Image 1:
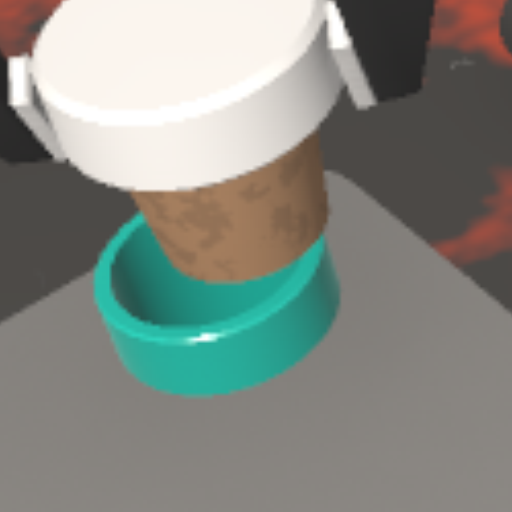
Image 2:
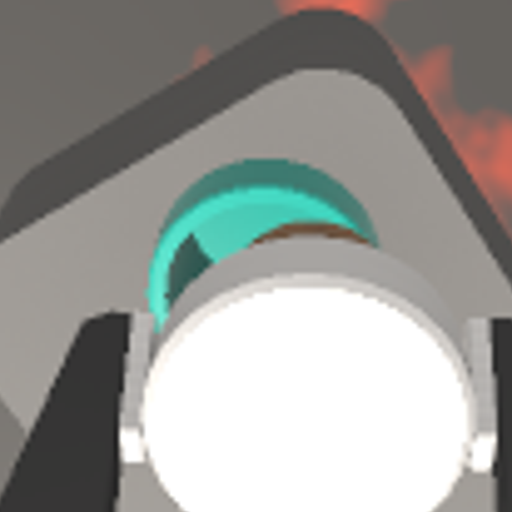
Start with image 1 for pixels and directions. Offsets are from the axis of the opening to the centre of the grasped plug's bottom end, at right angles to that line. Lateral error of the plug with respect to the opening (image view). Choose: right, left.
Right
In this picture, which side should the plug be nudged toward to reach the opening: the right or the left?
It should be nudged toward the left.
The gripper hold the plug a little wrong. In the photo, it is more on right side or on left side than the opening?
Right side
